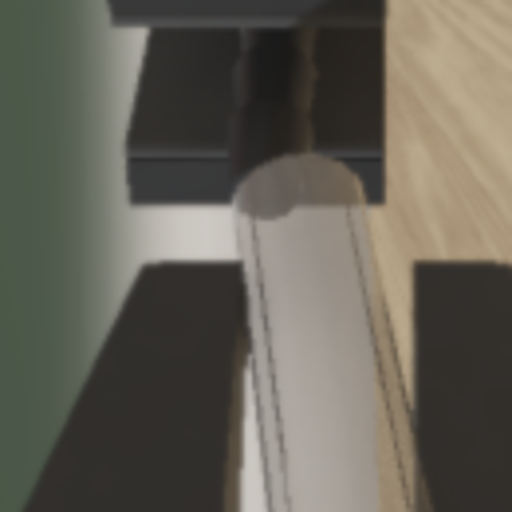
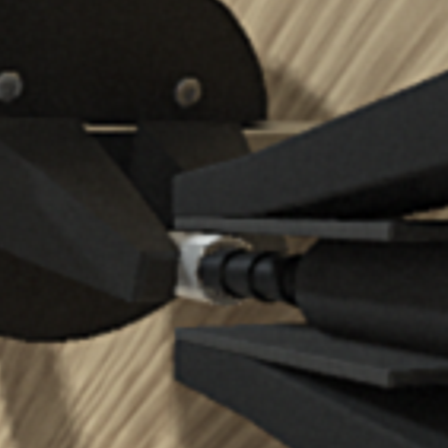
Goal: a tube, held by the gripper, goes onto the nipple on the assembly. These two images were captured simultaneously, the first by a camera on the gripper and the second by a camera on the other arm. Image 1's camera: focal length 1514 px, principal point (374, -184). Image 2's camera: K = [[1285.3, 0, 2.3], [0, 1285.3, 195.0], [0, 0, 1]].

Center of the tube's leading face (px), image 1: (297, 201)
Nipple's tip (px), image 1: (264, 194)
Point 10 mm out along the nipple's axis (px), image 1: (255, 299)
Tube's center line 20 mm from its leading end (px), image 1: (336, 432)
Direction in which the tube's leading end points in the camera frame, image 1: [-0.16, -0.49, 0.85]
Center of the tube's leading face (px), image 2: (228, 271)
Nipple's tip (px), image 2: (215, 271)
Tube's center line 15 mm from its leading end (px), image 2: (191, 265)
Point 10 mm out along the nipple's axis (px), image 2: (180, 267)
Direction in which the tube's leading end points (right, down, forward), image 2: [0.19, 0.00, -0.98]
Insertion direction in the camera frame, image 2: [0.35, 0.00, -0.94]
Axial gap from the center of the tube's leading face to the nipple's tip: 1 mm
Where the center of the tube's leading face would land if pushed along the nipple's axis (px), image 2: (231, 271)
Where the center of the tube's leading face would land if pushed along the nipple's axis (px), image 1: (298, 192)

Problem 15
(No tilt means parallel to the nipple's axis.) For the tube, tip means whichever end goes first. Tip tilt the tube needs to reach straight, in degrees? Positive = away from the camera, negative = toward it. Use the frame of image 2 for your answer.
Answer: +9°

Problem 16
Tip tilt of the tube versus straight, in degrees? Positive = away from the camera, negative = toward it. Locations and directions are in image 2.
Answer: -9°

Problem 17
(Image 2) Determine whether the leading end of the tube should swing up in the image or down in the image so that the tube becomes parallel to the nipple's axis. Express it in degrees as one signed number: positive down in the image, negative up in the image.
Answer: -1

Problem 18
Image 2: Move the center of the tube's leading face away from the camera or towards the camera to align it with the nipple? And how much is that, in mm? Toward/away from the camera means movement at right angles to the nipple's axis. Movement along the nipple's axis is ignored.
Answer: Towards, 2 mm
